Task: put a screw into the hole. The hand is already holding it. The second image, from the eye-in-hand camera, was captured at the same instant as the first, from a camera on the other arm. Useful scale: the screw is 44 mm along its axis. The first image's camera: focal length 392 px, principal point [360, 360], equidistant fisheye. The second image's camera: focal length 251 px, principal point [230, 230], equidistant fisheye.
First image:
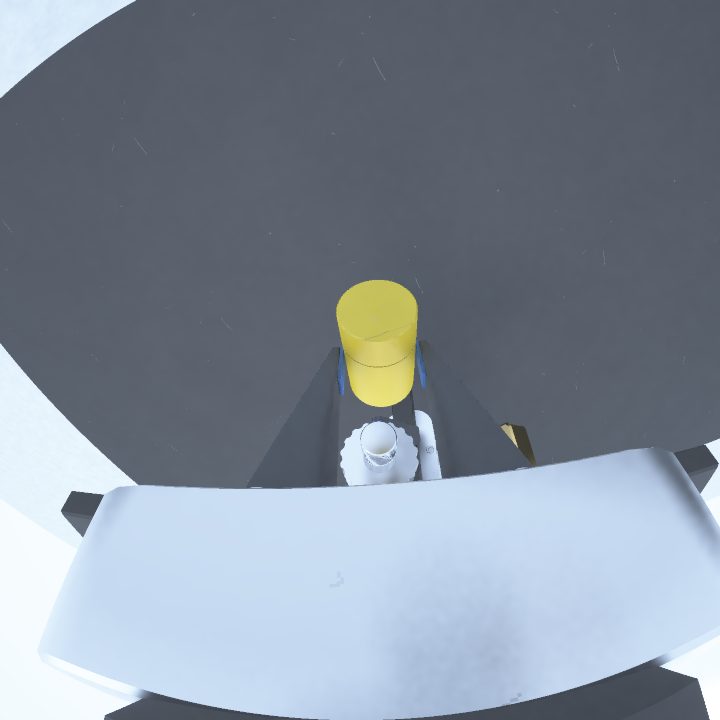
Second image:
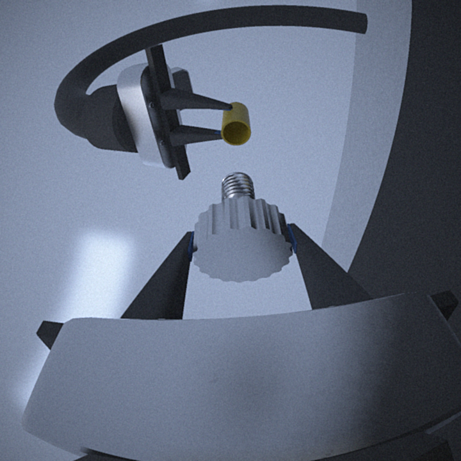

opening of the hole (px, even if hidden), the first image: [381, 378]
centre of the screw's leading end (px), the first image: [378, 437]
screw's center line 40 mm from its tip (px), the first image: [379, 463]
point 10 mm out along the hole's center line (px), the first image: [382, 393]
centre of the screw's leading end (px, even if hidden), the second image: [237, 183]
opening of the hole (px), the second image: [236, 133]
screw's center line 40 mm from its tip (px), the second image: [242, 250]
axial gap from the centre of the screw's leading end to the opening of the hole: 48.9 mm
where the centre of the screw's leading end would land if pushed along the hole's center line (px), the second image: [236, 136]
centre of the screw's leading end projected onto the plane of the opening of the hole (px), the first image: [372, 379]
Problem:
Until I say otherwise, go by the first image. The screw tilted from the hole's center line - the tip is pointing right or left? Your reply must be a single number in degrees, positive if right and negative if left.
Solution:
1
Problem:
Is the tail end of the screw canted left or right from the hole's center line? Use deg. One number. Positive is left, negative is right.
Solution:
1
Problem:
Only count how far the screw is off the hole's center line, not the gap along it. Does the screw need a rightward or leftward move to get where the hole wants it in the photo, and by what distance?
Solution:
Rightward, 2.9 mm
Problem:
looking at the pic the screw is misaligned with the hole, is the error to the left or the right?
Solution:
to the left
